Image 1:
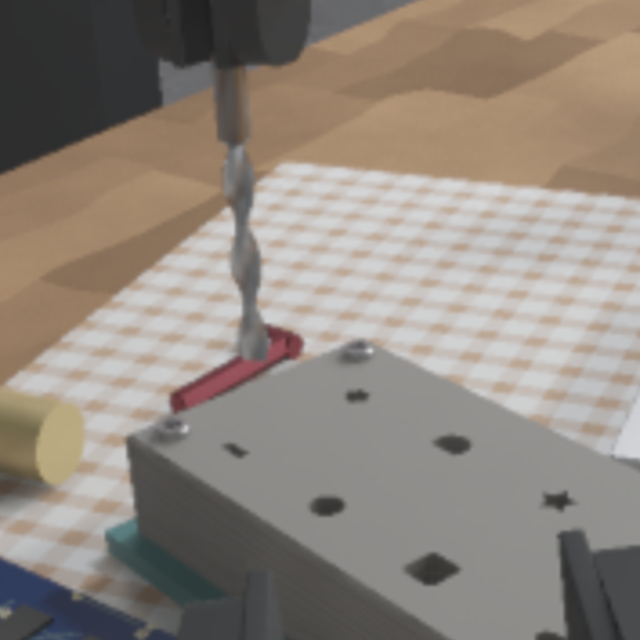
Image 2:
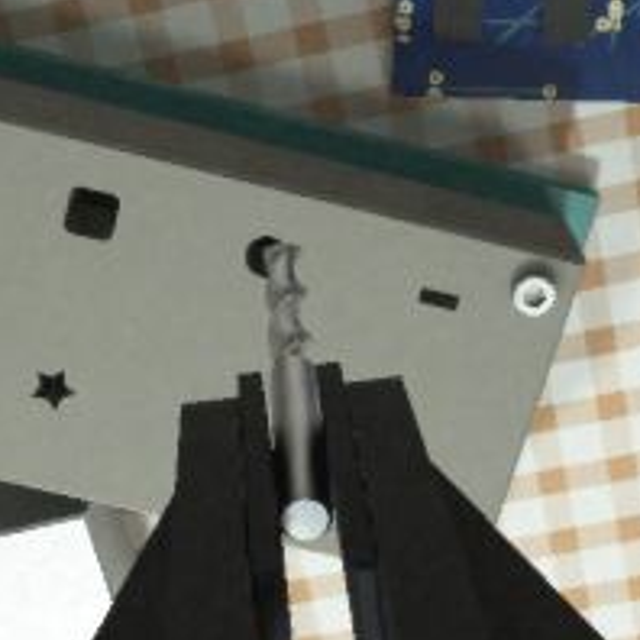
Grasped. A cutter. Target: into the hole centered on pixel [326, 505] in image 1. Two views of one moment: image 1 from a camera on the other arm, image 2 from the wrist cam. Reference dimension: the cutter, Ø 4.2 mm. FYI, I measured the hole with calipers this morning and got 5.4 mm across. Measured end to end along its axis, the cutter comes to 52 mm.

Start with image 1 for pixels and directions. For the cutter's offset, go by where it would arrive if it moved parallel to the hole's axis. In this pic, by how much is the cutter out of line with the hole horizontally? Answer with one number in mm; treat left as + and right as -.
+8.3 mm
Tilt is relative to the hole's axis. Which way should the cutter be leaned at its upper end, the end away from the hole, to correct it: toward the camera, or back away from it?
Toward the camera
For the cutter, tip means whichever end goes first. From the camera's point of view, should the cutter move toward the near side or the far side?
Toward the far side.
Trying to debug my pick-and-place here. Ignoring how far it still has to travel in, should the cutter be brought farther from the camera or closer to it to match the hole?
Farther
